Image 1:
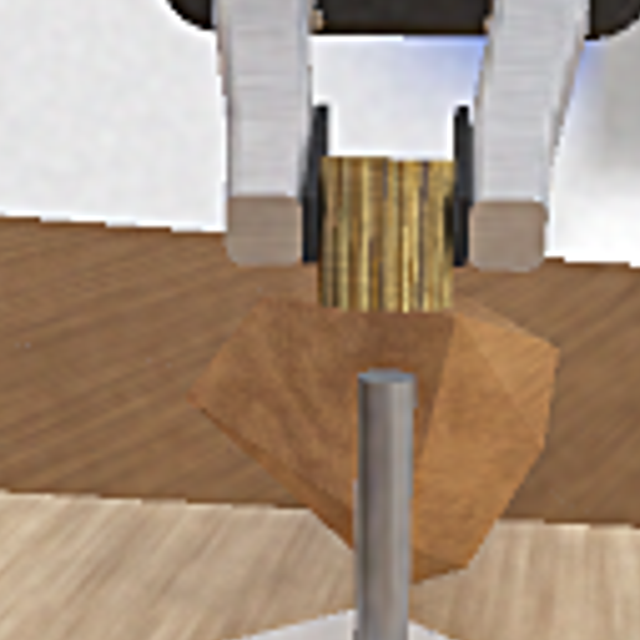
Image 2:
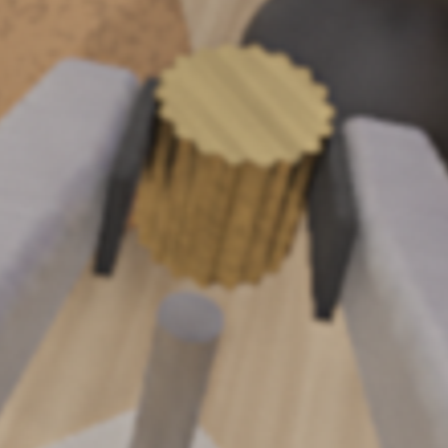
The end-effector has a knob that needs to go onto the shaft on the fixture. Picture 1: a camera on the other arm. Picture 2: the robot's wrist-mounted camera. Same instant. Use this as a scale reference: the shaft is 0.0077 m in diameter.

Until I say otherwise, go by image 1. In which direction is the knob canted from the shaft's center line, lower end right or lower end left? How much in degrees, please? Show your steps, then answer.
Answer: Lower end at [384, 304]
10 mm back along its center line: [386, 226]
If it were straight, that would be at [386, 227]
The difference has a component of 0.0 px right
At about 7.76 px/mm, that's 0.0 / 7.76 = 0.0 mm
Its upper end leans asin(0.0 / 10) = 0° that way
So: 0°
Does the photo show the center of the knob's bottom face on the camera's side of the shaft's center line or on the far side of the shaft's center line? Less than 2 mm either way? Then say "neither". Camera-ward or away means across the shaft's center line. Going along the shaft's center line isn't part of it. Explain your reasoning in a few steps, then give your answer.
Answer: Image 1: lower end at [384, 304], shaft at [386, 376]
Image 2: lower end at [214, 227], shaft at [191, 316]
Let g be the gap along the axis, d the offset away from image 1's camera, and s the offset to the right in image 1
s ≈ -0.5 mm
In image 1 it looks 9.3 mm out along the axis: 0.98 g + 0.22 d = 9.3
In image 2 it looks 9.9 mm out along the axis: 0.7 g - 0.71 d - 0.05 s = 9.9
Solving: g = 10.3 mm, d = -3.7 mm
So: Camera's side
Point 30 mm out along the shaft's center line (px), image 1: [391, 147]
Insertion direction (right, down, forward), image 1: [-0.02, 0.94, 0.33]
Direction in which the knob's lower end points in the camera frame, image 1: [-0.02, 0.97, 0.24]
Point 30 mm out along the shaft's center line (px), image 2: [241, 103]
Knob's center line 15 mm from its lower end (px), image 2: [239, 128]
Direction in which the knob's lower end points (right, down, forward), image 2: [-0.15, 0.71, 0.69]
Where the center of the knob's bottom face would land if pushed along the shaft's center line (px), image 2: [198, 294]
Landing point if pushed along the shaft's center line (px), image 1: [382, 382]
